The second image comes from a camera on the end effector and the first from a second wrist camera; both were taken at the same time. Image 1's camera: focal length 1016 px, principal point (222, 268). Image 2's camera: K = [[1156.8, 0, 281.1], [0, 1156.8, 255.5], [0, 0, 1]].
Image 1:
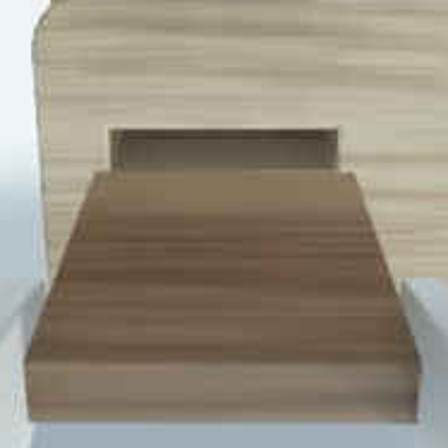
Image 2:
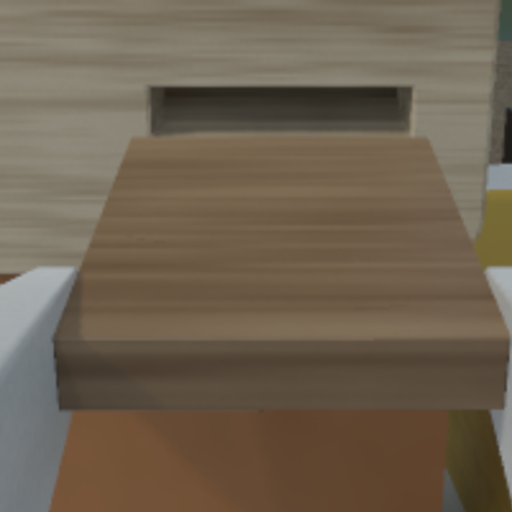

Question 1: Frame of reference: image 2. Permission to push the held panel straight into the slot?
Yes. It's lined up and straight, so slide it straight in.
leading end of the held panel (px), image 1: (224, 193)
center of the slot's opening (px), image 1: (223, 150)
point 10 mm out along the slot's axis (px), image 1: (223, 169)
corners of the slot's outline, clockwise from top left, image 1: (107, 128), (338, 128), (336, 172), (109, 172)
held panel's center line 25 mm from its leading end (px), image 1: (223, 263)
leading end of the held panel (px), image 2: (279, 162)
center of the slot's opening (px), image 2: (281, 113)
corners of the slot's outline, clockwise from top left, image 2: (149, 88), (413, 87), (410, 137), (151, 137)
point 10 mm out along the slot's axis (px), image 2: (281, 133)
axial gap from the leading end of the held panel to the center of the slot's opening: 21.8 mm
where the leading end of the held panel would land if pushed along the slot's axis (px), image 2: (279, 114)
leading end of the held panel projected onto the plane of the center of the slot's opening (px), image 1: (224, 149)
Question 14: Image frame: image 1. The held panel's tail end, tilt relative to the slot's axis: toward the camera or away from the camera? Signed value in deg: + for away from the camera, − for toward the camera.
0
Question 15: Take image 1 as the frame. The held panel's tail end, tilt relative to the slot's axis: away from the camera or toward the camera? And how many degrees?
0°
